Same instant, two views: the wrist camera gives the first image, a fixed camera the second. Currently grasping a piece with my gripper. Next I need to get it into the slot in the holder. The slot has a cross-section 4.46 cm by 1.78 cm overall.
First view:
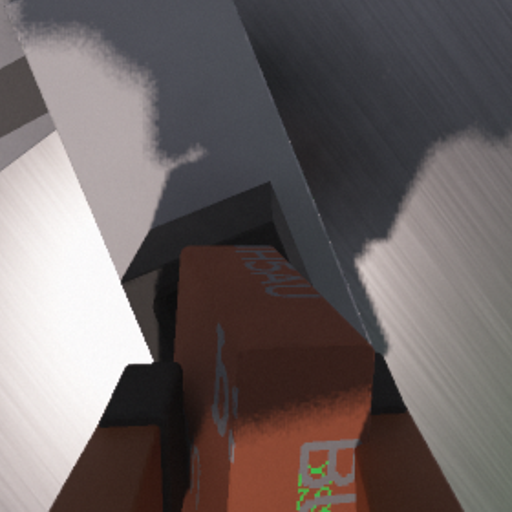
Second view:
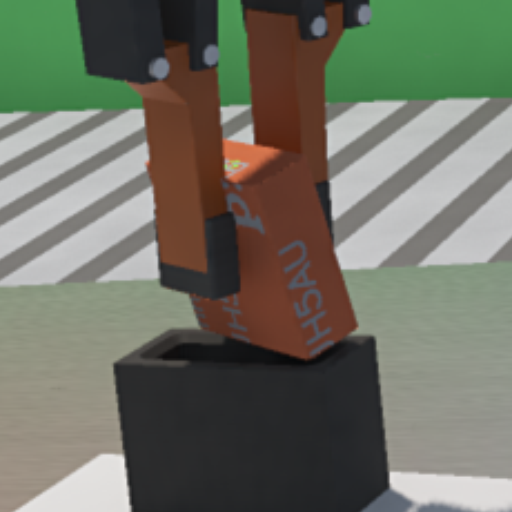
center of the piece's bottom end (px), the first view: (221, 372)
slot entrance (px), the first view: (255, 396)
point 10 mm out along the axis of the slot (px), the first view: (255, 424)
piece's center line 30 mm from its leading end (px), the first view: (265, 463)
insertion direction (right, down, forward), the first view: [-0.02, -0.05, 1.00]
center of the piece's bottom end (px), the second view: (277, 327)
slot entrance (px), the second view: (243, 348)
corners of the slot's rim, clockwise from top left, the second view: (143, 356), (179, 334), (344, 340), (311, 363)
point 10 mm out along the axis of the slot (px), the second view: (239, 308)
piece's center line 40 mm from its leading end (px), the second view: (229, 177)
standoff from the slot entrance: 4.5 mm
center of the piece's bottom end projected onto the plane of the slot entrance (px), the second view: (279, 346)
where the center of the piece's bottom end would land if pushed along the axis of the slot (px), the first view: (222, 361)
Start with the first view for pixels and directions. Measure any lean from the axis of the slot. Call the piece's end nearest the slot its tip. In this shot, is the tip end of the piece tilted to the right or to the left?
It's tilted to the left.
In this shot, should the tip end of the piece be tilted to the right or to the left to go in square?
It should be tilted to the right.
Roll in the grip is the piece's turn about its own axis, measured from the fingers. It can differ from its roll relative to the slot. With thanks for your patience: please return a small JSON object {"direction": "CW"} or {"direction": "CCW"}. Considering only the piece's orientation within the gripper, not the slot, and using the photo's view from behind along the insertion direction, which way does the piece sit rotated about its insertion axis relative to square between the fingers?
{"direction": "CW"}
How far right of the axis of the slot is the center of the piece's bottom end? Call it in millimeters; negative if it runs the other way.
-6.2
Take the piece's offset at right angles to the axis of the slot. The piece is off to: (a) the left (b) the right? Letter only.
a
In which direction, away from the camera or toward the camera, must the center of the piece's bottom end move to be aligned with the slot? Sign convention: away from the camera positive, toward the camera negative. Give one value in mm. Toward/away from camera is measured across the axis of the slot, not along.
5.9
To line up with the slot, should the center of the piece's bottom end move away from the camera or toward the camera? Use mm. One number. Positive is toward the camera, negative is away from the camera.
-5.9
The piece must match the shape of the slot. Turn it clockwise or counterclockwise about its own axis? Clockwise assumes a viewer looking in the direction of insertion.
counterclockwise
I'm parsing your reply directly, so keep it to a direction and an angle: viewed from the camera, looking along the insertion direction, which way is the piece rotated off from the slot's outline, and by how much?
clockwise 26°
